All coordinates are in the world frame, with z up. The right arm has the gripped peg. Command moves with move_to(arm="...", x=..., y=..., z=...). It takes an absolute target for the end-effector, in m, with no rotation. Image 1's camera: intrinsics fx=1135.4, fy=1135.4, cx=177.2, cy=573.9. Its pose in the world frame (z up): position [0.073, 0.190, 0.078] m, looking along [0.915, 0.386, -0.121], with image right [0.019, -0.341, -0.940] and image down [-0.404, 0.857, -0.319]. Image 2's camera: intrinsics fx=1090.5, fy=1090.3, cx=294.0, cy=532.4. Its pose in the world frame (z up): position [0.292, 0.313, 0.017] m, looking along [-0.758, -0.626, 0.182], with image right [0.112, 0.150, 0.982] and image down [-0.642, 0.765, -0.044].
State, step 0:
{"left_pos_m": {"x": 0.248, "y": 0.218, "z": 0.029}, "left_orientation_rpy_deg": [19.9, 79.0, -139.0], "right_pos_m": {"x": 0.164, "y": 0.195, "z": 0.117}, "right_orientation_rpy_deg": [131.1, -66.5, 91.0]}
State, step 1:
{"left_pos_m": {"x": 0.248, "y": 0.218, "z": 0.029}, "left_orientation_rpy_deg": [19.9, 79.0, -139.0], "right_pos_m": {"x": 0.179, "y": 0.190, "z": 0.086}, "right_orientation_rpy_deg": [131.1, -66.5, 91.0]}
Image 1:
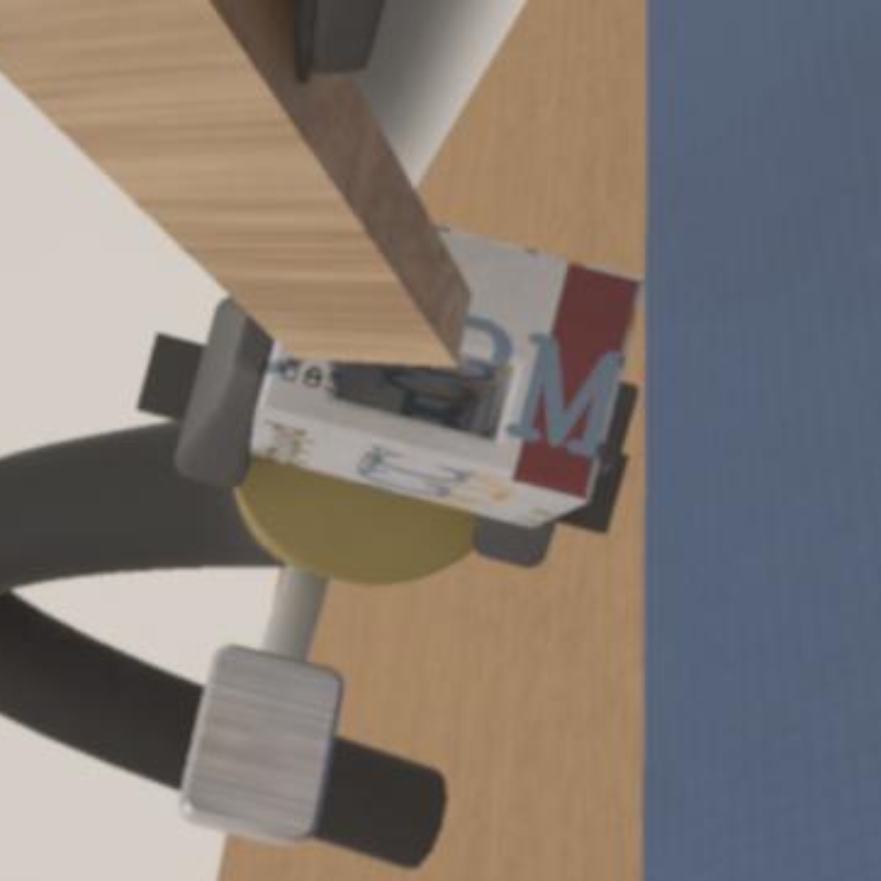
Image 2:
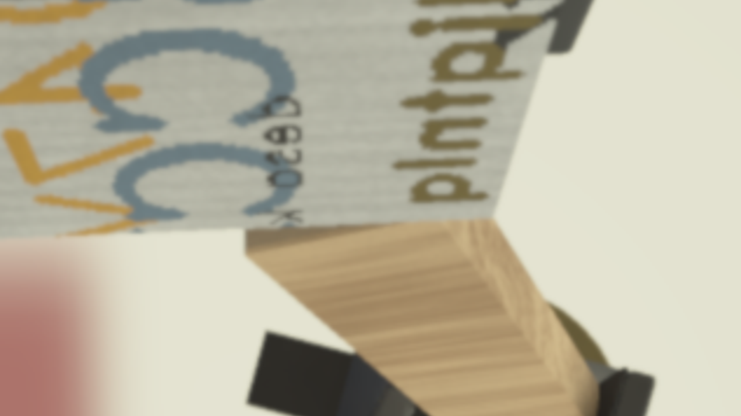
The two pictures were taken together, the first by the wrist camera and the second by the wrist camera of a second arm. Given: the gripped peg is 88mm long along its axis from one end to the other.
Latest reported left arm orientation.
[19.9, 79.0, -139.0]
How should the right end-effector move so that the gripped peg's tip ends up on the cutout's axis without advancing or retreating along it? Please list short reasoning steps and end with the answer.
Now at {"x": 0.179, "y": 0.190, "z": 0.086}
Move by {"x": -0.002, "y": 0.000, "z": -0.009}
x: 0.179 - 0.002 = 0.177
y: 0.190 + 0.000 = 0.190
z: 0.086 - 0.009 = 0.077
Answer: move_to(arm="right", x=0.177, y=0.190, z=0.077)
